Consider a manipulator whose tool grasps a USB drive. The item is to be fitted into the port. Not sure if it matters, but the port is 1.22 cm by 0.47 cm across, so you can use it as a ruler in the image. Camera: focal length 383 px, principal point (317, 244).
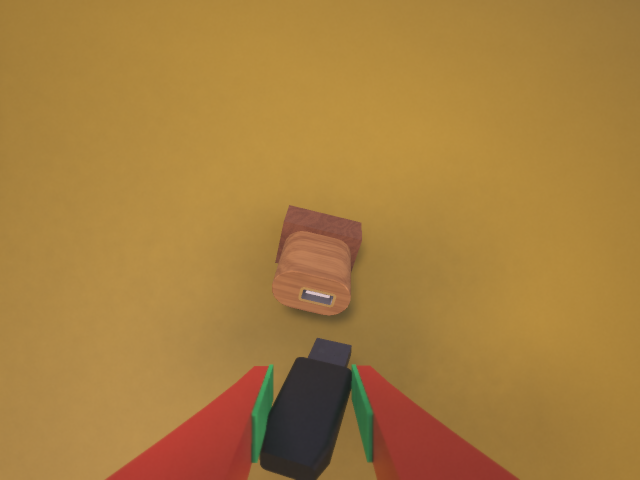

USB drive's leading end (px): (333, 346)
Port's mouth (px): (317, 297)
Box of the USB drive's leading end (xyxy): [316, 337, 352, 355]
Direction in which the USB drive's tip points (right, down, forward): [0.29, -0.43, 0.85]
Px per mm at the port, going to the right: 2.5
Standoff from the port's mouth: 27 mm
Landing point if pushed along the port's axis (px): (336, 295)
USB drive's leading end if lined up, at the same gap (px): (310, 347)

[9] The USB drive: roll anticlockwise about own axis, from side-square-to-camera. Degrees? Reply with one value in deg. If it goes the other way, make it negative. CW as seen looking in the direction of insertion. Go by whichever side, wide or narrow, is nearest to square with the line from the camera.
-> 14

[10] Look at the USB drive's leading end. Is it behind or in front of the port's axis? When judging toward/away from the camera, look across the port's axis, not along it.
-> In front

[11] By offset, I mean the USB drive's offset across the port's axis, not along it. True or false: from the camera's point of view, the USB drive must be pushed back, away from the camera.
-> True

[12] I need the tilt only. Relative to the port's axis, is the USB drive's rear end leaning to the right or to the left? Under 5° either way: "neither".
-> Left

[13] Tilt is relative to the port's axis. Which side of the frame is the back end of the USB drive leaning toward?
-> Left

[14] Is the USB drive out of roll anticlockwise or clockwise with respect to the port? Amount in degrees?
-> Anticlockwise, 12°

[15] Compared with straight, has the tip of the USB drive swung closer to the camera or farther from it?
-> farther

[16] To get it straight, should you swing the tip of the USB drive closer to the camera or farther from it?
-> closer

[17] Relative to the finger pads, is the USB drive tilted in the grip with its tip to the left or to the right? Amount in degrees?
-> Right, 17°
